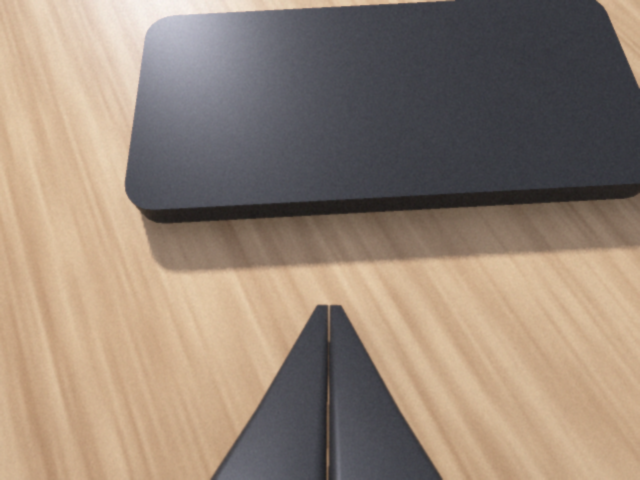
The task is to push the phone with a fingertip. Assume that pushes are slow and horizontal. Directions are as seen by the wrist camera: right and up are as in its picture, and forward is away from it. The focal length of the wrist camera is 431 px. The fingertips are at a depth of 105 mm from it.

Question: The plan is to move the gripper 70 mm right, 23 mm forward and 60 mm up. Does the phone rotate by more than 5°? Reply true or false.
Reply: true
